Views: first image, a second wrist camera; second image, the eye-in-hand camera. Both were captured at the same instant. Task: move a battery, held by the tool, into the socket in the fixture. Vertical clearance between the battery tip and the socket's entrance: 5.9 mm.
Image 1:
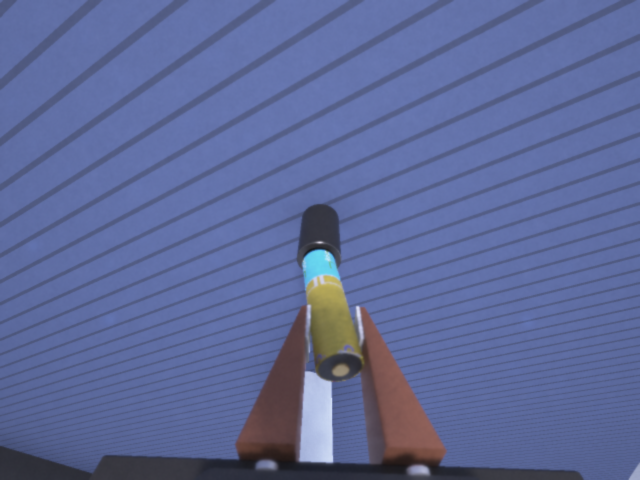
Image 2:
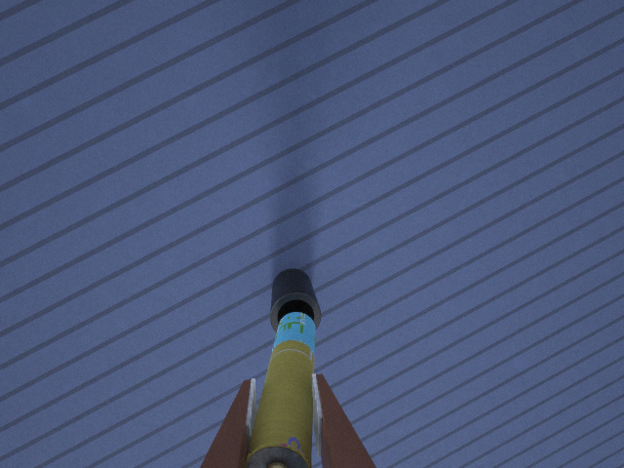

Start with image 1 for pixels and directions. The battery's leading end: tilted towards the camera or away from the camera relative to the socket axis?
Away

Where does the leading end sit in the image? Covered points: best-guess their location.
(318, 263)

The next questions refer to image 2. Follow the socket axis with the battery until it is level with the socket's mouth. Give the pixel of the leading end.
(296, 322)

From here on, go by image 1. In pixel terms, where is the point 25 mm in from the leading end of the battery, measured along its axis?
(324, 293)

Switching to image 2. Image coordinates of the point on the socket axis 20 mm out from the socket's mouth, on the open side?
(298, 337)

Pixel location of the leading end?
(296, 327)

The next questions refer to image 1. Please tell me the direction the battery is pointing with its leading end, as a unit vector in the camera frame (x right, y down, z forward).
[-0.12, -0.52, 0.84]

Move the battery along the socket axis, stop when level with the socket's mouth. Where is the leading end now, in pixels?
(318, 256)

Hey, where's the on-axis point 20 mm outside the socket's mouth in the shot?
(318, 284)

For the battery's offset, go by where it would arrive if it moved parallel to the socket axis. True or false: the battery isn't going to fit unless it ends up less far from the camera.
False

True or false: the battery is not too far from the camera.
True

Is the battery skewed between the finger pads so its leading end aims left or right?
Left

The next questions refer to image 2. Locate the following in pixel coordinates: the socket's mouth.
(295, 317)

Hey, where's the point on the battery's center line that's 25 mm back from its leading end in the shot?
(291, 364)

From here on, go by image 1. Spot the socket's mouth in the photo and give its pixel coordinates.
(318, 260)

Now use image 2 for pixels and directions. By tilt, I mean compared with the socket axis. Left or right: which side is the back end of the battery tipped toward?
Left

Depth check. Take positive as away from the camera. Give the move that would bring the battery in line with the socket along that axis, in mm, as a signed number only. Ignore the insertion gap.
-3
